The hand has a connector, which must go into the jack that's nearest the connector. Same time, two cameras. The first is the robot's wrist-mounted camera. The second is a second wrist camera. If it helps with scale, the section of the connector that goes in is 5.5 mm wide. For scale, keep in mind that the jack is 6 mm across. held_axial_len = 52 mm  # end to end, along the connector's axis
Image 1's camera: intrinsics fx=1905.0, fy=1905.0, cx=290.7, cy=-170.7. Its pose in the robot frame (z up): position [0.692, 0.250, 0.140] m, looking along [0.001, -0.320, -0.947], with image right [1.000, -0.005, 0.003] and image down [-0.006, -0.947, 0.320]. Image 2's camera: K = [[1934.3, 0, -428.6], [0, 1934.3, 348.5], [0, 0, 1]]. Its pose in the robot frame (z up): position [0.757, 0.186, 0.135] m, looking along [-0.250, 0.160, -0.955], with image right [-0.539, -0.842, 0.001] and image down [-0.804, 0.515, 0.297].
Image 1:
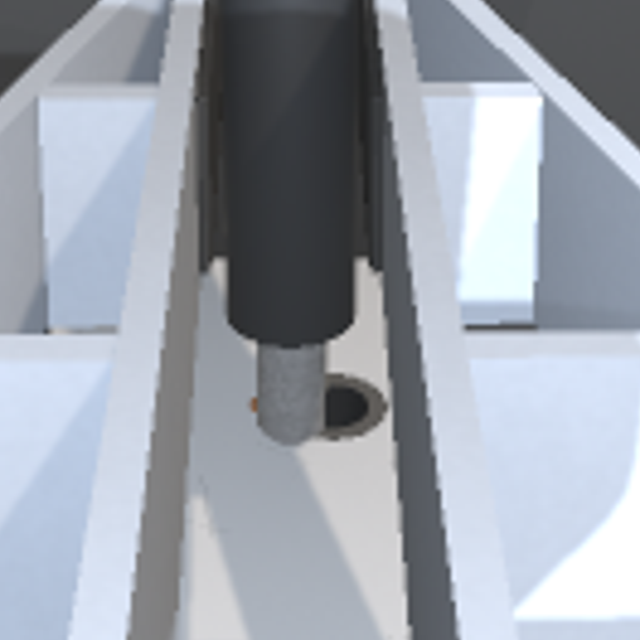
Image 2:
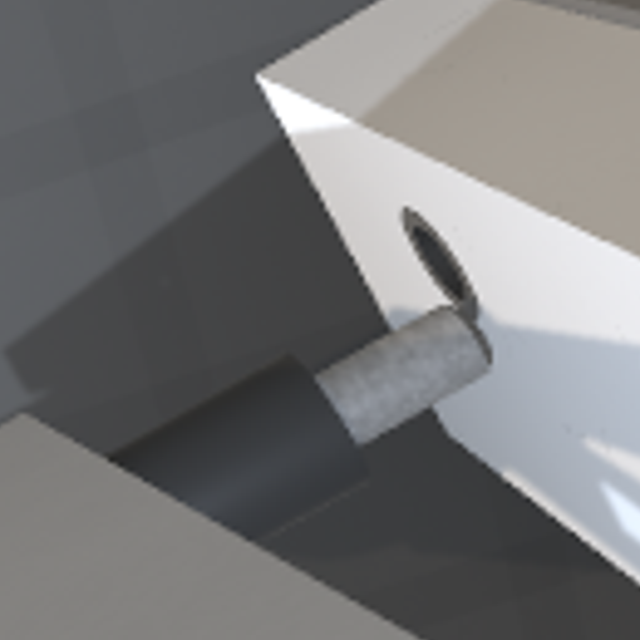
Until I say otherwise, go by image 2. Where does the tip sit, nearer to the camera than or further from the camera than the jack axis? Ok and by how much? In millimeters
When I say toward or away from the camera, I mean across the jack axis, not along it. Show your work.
Image 2: tip at [475, 332], jack at [440, 263]
Image 1: tip at [291, 429], jack at [332, 406]
Let g be the gap along the axis, d the offset away from image 2's camera, and s the offset downward in image 2
s ≈ 5.2 mm
In image 2 it looks 0.6 mm out along the axis: 0.98 g + 0.22 d = 0.6
In image 1 it looks -3.3 mm across the axis (right is positive): -0.47 d - 0.88 s = -3.3
Solving: g = 1.2 mm, d = -2.7 mm
Final answer: 2.7 mm nearer
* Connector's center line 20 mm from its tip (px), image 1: [290, 209]
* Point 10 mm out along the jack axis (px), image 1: [332, 301]
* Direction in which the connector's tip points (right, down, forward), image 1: [0.00, 0.95, 0.32]
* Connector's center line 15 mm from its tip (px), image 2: [273, 446]
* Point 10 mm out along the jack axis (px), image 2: [309, 337]
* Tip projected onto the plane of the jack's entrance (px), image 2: [492, 322]
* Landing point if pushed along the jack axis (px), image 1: [291, 443]
